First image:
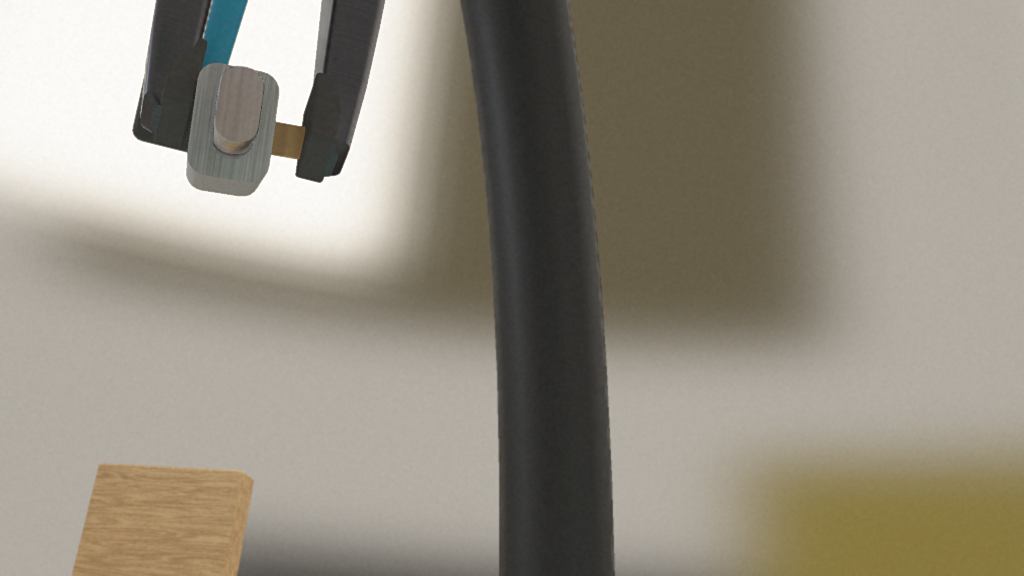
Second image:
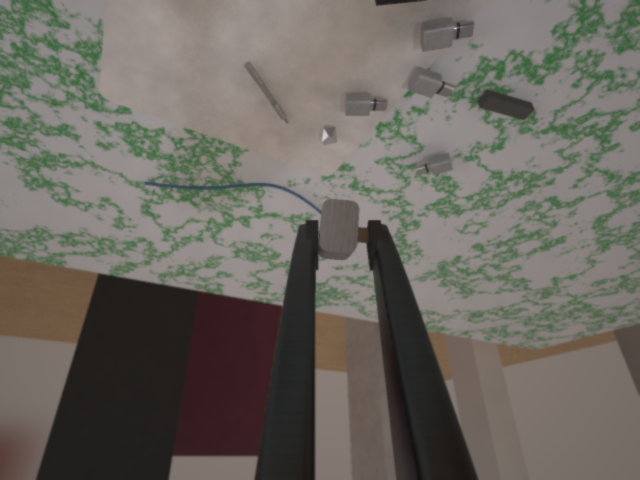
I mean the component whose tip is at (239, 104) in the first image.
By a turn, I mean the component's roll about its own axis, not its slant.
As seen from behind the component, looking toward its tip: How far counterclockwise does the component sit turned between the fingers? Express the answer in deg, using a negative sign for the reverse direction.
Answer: -4.6
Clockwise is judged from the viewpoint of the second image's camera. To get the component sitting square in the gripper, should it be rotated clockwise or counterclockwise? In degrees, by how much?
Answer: Counterclockwise, 4.6°
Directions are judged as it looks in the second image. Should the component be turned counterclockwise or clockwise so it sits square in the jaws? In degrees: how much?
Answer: Counterclockwise, 4.6°
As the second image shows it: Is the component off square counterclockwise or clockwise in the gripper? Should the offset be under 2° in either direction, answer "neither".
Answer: Clockwise
